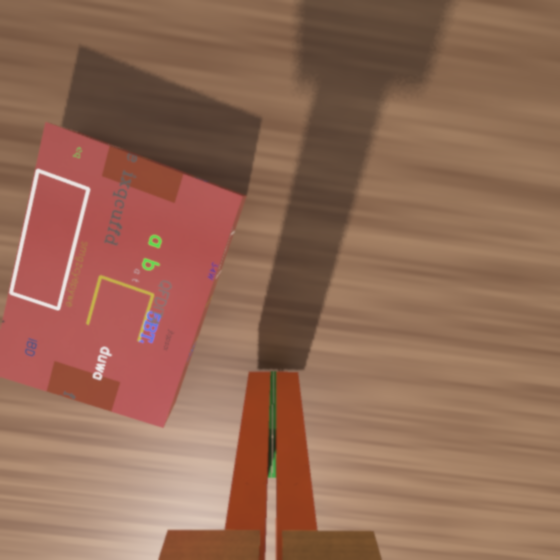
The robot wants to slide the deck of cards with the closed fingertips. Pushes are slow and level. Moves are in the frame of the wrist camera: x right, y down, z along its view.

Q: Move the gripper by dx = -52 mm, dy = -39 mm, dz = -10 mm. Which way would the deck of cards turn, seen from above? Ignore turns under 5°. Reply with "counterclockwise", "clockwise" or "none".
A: none
